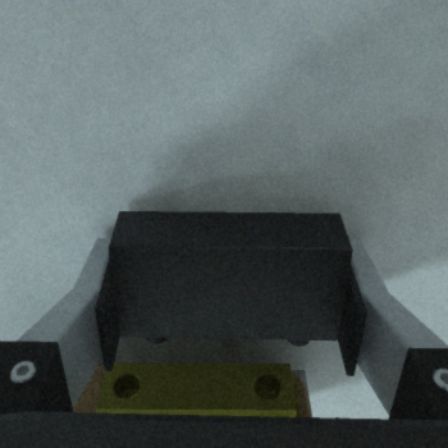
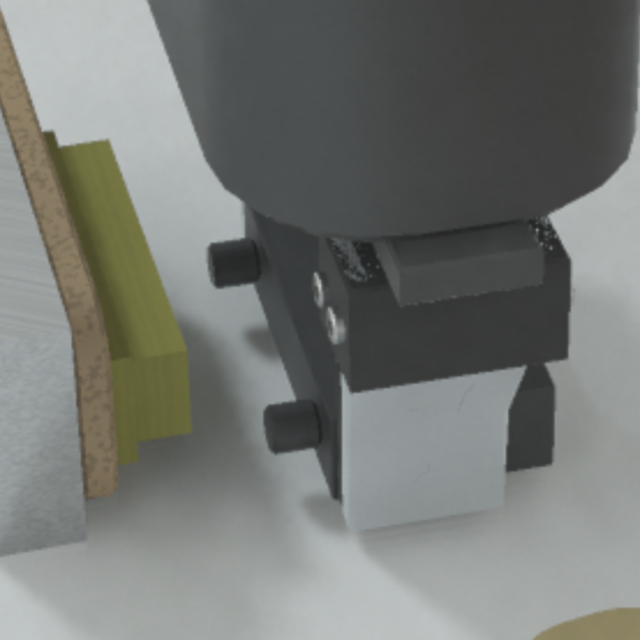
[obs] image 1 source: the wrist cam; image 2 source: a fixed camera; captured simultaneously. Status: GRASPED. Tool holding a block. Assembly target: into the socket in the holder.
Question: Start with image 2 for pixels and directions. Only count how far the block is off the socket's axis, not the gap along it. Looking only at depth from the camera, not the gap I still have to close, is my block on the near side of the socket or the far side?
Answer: It's on the near side.
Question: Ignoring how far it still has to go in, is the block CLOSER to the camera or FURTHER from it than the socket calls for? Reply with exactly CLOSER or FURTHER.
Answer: CLOSER
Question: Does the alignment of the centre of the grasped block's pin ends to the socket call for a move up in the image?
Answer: yes
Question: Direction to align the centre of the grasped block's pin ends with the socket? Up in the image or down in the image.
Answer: up
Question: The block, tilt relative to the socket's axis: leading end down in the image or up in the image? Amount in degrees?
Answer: up, 1°
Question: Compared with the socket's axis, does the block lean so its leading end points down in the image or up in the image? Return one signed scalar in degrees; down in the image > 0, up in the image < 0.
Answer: -1
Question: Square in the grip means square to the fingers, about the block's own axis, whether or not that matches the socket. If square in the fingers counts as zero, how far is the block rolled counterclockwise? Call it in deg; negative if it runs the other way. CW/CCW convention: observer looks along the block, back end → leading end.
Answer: 0
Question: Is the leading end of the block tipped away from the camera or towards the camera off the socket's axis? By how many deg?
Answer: away, 1°
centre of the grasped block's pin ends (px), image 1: (227, 336)
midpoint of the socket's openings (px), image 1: (196, 385)
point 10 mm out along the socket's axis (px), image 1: (195, 363)
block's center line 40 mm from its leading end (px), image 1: (229, 231)
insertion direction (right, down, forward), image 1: [0.03, 0.88, 0.48]
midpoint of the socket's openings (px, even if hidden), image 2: (148, 279)
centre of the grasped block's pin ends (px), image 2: (238, 345)
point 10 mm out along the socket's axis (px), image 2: (212, 268)
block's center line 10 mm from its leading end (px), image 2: (302, 335)
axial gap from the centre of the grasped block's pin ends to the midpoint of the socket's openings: 11.5 mm
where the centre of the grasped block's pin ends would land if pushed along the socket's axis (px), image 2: (164, 358)
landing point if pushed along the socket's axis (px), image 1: (227, 361)
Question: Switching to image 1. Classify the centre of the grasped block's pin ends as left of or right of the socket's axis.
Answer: right
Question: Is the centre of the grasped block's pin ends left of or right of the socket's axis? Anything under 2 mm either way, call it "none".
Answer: right
